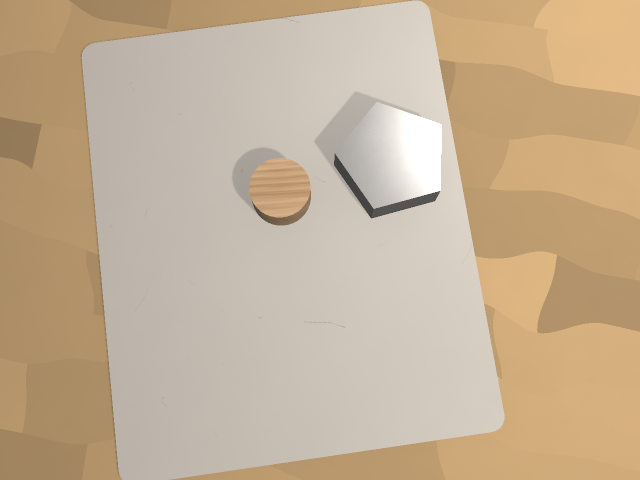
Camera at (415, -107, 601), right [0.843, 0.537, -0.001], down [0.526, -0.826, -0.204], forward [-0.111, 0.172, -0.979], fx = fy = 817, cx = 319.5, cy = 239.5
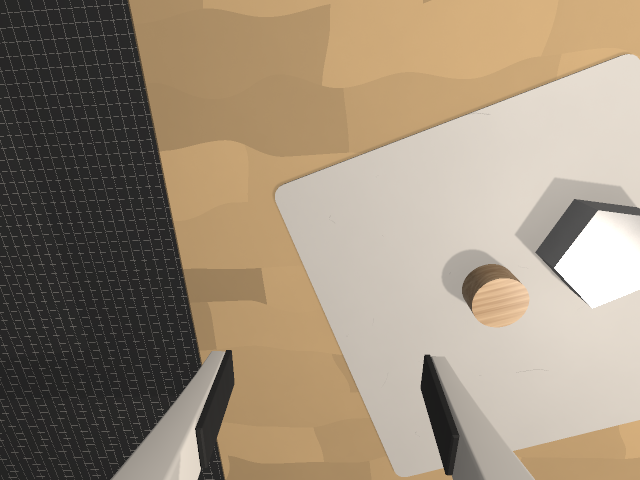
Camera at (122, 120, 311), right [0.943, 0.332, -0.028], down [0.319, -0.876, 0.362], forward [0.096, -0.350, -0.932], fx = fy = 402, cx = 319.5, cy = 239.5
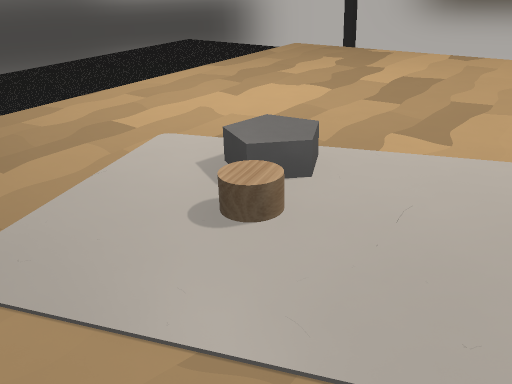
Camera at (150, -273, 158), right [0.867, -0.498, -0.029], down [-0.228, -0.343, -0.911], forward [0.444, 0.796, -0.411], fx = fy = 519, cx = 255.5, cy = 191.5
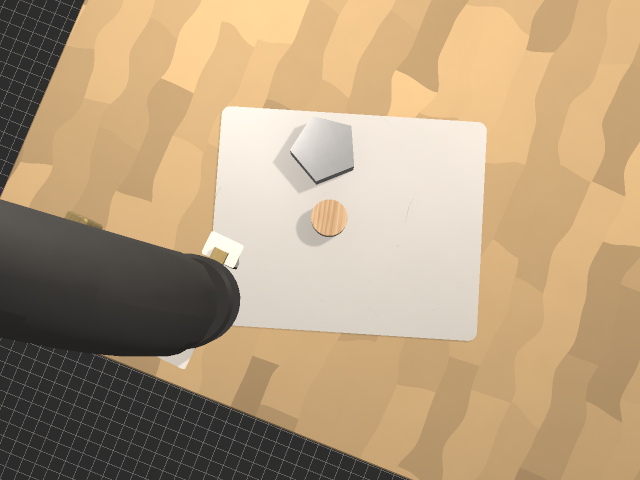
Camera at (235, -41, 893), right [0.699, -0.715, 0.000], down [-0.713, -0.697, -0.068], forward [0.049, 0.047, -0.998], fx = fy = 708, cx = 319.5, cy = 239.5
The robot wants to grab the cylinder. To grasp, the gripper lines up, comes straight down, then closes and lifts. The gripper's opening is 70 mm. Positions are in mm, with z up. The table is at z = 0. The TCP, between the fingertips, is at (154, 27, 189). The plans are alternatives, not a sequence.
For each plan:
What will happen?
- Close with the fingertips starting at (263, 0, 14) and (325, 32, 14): It's held firmly, and lifts cleanly.
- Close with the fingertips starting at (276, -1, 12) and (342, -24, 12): It slips out as the fingers close.
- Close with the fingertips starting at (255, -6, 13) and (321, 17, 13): A finger hits the cylinder on the way in.
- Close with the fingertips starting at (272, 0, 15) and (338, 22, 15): It's held firmly, and lifts cleanly.
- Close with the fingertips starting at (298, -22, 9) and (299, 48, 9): It's held firmly, and lifts cleanly.
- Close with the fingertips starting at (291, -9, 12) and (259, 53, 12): A finger hits the cylinder on the way in.
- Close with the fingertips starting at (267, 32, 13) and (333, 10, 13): It's held firmly, and lifts cleanly.
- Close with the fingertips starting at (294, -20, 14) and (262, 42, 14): A finger catches its edge, and pushes it aside.
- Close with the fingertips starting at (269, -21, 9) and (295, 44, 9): It slips out as the fingers close.
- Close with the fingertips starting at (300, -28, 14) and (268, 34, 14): It slips out as the fingers close.
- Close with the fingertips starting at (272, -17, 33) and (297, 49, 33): The fingers miss it, and close on air.
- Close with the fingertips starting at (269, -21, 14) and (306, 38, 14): It's held firmly, and lifts cleanly.
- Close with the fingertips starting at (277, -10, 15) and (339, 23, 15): It's held firmly, and lifts cleanly.
